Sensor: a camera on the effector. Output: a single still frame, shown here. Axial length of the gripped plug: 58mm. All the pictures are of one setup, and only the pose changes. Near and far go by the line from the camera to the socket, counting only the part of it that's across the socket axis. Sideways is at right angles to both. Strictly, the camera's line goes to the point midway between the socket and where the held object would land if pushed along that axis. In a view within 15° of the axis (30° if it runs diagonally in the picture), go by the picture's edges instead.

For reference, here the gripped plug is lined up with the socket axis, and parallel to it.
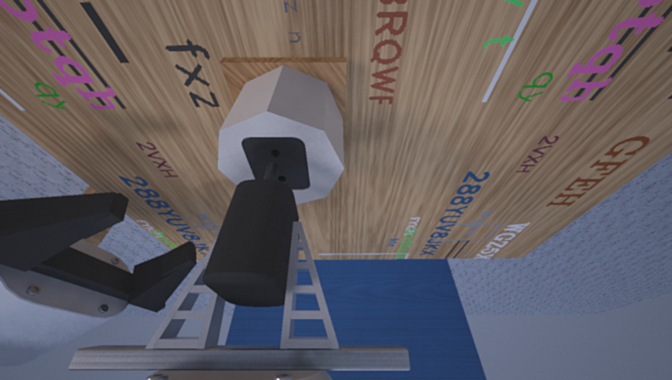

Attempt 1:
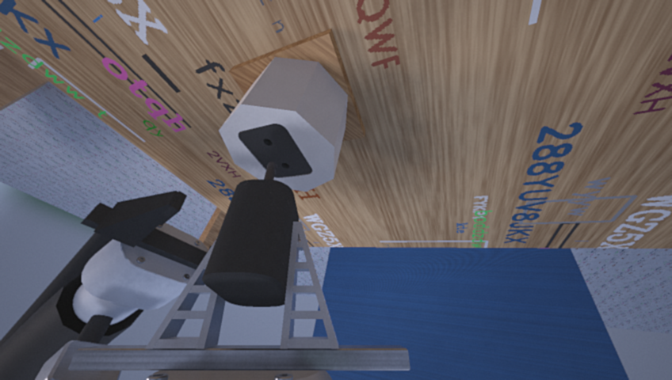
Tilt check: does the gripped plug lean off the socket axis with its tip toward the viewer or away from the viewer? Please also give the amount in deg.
Away, 8.1 degrees

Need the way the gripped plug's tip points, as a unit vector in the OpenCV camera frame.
[0.00, -0.76, 0.65]

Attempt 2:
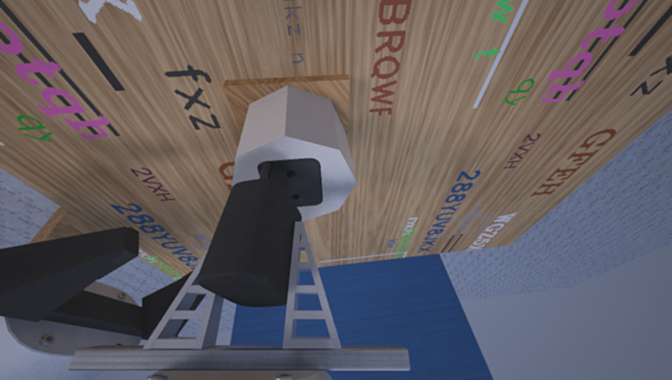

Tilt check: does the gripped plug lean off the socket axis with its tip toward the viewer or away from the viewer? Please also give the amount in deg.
Toward, 1.6 degrees

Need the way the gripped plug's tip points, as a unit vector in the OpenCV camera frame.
[0.00, -0.76, 0.65]
